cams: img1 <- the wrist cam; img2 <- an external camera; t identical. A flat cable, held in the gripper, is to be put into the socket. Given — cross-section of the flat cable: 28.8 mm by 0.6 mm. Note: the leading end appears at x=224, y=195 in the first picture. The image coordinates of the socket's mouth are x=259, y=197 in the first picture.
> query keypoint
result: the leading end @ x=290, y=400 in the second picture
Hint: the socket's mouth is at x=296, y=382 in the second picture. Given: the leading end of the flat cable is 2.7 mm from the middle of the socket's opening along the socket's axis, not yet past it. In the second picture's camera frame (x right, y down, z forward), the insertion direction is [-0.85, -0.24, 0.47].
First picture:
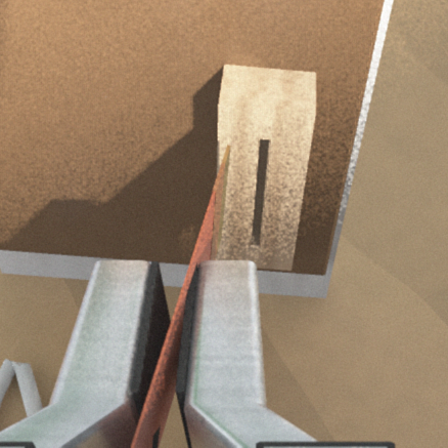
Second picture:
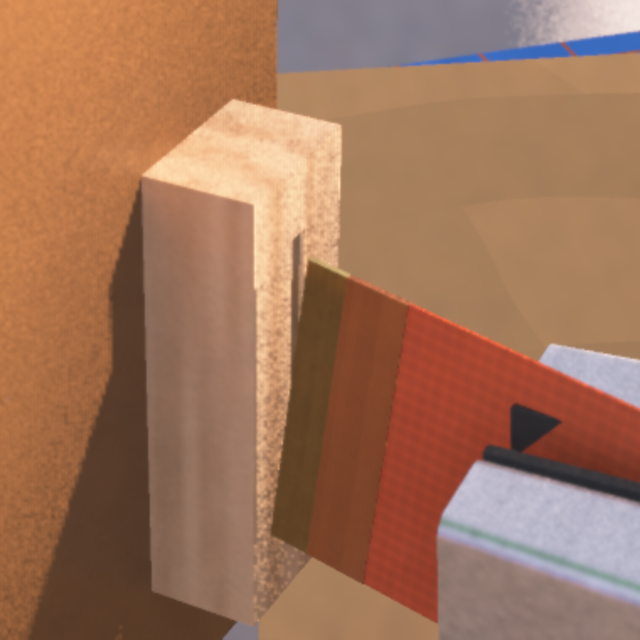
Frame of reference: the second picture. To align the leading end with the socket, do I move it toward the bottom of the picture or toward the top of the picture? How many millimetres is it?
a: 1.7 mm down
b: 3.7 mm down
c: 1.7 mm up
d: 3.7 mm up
c

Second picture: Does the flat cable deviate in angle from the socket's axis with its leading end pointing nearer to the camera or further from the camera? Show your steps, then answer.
If it were straight, the flat cable would be seen about 68° from end-on
It's seen about 65° from end-on
Its tail end leans 68 - 65 = 3° nearer to the camera, so its leading end points further from the camera
Answer: further

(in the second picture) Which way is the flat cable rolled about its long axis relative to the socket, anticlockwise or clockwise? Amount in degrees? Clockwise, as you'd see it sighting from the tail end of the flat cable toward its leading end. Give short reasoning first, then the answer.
Across its leading end, its midline runs from x=273, y=527 to x=309, y=264
Matched to the socket, that would run from x=277, y=523 to x=304, y=267
So it's rolled about 3° clockwise
Answer: 3° clockwise

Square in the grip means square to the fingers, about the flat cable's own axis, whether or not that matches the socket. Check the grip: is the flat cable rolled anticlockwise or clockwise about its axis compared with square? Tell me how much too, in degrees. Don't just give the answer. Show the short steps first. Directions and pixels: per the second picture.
Across its leading end, its midline runs from x=273, y=527 to x=309, y=264
Square in the fingers, that would run from x=284, y=518 to x=296, y=272
So it's rolled about 7° clockwise
Answer: 7° clockwise

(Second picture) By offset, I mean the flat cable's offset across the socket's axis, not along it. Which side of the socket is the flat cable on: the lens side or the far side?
the lens side

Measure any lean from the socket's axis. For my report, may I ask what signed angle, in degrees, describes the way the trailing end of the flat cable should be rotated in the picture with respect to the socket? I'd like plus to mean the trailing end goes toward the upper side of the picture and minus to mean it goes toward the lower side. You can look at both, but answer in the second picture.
+9°

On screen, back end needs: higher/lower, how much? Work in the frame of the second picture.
Higher, 9°
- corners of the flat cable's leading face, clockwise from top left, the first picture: x=227, y=146, x=230, y=147, x=221, y=237, x=218, y=236
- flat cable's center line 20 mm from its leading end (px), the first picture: x=195, y=289
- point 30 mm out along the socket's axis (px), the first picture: x=248, y=336
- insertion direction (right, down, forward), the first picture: [0.04, -0.74, 0.68]
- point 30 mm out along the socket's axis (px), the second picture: x=617, y=476
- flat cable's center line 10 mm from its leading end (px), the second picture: x=386, y=448
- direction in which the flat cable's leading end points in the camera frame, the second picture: [-0.76, -0.37, 0.53]
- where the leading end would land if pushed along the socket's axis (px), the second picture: x=262, y=391
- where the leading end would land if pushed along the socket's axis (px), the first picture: x=225, y=185

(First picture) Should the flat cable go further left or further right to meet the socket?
right

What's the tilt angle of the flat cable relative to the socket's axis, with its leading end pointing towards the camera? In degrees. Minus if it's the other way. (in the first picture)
5

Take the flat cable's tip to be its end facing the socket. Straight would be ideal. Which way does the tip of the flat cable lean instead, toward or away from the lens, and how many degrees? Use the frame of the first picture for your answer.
Toward the lens, 5°
